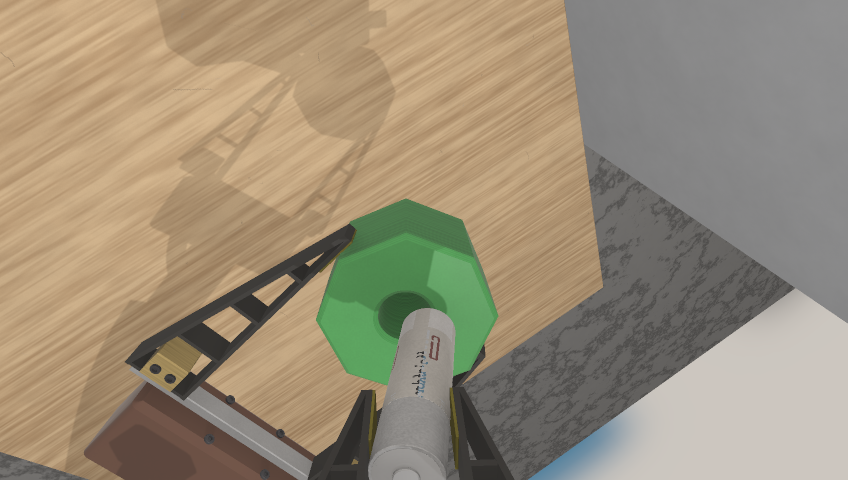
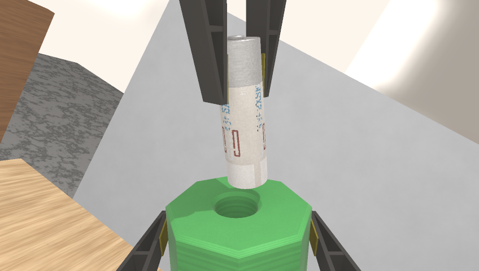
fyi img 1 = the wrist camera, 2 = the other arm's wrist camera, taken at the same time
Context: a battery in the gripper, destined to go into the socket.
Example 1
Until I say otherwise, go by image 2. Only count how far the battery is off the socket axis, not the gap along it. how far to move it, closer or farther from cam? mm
closer, 7.0 mm
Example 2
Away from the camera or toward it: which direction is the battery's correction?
Toward the camera.
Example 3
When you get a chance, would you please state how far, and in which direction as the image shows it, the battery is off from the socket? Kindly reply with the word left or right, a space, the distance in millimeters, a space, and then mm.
right 5.8 mm
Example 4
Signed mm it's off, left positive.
-5.8 mm
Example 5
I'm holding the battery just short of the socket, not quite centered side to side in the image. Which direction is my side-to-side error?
Rightward.
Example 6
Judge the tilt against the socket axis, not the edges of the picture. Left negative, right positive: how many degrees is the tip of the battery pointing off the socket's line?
5°
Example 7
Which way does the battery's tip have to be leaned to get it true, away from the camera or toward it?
Toward
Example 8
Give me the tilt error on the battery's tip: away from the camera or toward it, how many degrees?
Away from the camera, 5°
